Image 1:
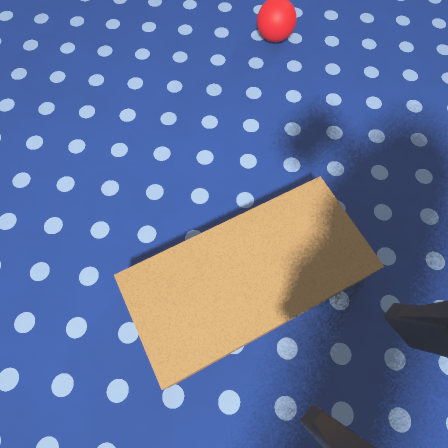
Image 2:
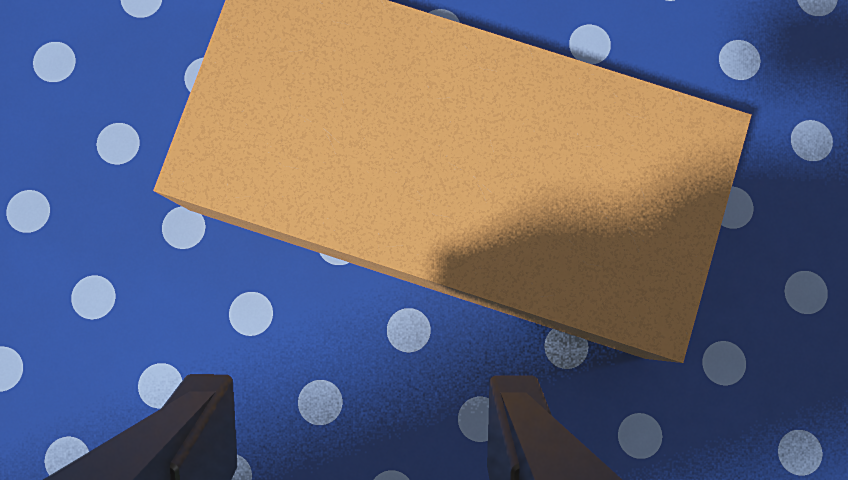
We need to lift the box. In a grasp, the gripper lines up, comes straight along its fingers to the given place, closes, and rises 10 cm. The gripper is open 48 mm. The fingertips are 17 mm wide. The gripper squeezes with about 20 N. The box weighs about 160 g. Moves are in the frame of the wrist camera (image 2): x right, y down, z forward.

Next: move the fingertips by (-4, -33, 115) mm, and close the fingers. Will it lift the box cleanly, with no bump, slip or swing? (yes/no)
no

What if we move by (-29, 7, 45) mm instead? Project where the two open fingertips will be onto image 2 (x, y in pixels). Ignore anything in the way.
(166, 406) and (357, 407)

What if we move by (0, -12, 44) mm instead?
(281, 332) and (472, 333)

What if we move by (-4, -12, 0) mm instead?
(213, 359) and (465, 360)
